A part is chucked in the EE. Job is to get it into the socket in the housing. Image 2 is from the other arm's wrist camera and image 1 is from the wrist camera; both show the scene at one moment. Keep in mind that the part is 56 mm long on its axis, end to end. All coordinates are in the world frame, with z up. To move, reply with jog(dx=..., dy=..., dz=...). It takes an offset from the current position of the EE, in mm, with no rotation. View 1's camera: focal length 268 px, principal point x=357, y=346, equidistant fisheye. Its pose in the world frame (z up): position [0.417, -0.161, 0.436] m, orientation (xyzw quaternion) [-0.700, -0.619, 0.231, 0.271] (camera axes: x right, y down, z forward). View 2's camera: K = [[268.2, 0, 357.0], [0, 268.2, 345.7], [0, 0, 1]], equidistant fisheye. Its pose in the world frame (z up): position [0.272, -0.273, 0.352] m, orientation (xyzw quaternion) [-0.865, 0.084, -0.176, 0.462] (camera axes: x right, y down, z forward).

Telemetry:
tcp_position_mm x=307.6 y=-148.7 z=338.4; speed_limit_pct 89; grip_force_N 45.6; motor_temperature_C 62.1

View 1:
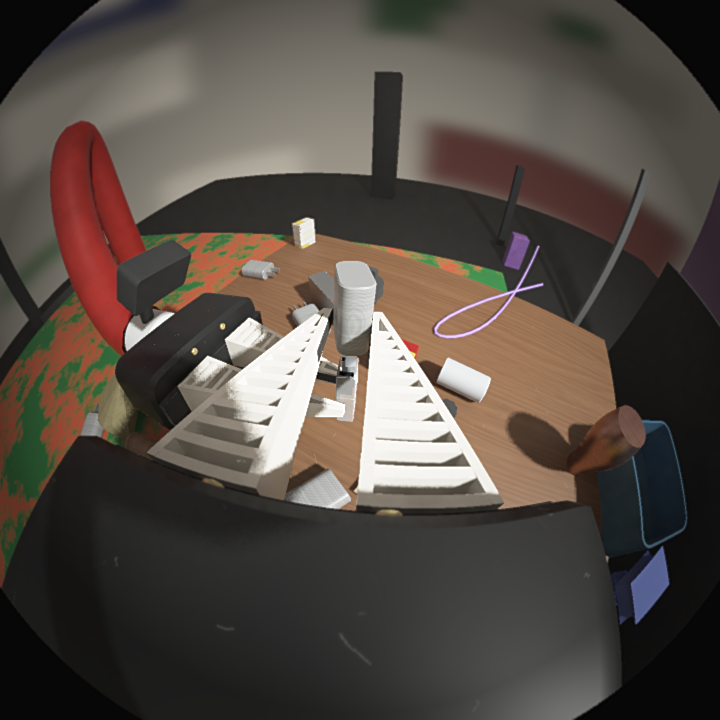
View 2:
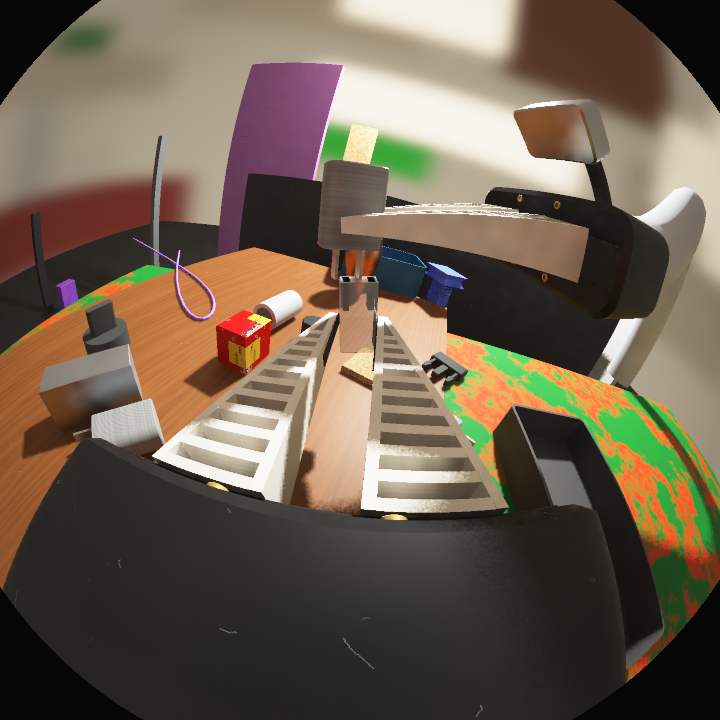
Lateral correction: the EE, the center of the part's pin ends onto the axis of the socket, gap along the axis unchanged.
jog(dx=6.1, dy=-1.3, dz=1.3)
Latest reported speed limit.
89%
